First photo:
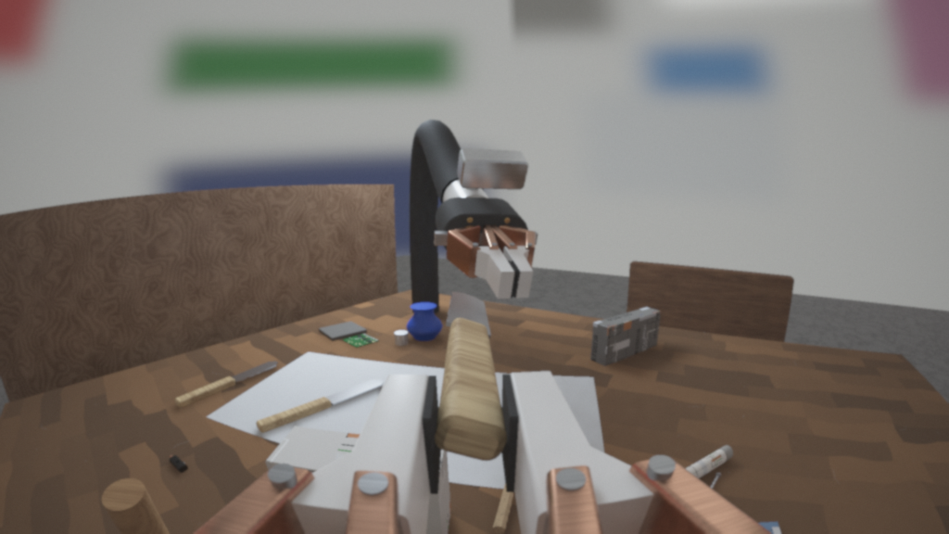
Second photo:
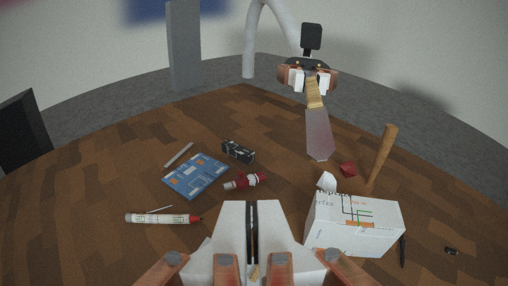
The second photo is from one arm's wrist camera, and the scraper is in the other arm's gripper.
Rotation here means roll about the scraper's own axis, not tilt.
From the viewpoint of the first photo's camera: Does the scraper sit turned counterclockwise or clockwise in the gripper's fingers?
clockwise

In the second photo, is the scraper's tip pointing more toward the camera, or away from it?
toward

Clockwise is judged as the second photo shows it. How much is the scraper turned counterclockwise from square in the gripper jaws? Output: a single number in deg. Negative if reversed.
19

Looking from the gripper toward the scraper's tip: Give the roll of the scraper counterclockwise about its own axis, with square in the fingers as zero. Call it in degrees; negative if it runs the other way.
-19
